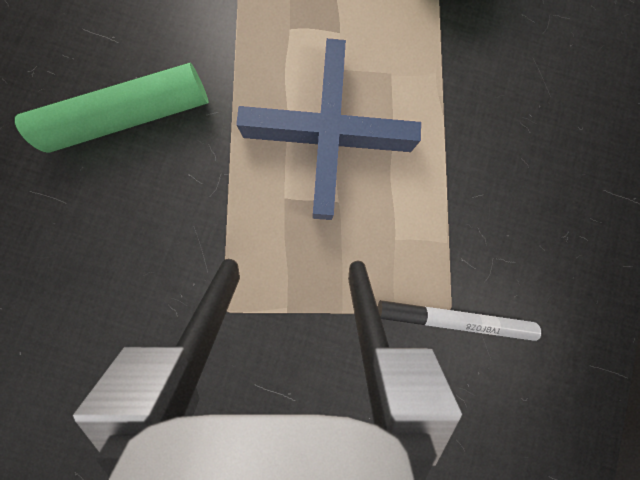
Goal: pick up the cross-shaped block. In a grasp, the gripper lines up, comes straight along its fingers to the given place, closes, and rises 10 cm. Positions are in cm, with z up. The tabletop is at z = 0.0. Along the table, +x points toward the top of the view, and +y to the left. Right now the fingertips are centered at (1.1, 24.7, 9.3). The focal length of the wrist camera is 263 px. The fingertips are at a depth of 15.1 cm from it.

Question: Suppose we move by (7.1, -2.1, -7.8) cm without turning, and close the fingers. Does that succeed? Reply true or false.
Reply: true

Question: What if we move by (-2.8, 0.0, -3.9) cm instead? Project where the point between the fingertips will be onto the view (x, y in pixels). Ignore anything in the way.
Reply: (298, 308)

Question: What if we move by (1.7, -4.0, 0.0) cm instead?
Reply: (363, 241)
